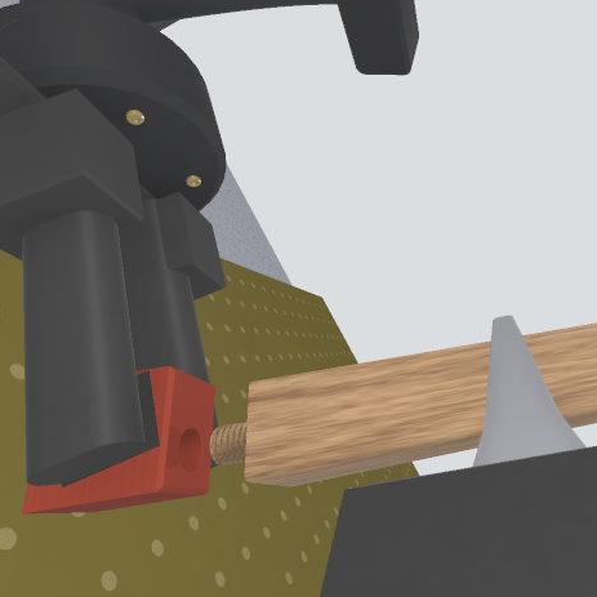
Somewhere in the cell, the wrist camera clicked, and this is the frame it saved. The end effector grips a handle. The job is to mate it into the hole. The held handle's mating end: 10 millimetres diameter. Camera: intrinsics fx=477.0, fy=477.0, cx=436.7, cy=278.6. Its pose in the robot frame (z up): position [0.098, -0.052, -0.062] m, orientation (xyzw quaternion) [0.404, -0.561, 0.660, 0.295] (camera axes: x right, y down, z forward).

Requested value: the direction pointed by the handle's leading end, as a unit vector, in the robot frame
[0.33, -0.11, -0.94]
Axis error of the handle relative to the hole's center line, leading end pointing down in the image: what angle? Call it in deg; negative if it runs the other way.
1
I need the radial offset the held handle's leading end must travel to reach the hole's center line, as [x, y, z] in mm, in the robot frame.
[0.2, 0.2, 0.1]
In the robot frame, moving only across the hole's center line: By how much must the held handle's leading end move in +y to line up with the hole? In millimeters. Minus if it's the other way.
0.2
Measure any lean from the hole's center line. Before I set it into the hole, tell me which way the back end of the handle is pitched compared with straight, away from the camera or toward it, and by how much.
Toward the camera by 6°
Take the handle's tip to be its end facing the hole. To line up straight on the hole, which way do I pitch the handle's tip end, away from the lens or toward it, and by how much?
Toward the lens, 6°
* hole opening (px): (191, 449)
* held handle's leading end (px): (220, 445)
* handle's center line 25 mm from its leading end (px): (309, 428)
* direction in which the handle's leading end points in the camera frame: [-0.97, 0.22, 0.13]
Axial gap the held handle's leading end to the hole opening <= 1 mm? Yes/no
no
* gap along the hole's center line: 7.5 mm
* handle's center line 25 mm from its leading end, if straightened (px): (314, 430)
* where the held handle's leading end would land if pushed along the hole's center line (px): (192, 450)
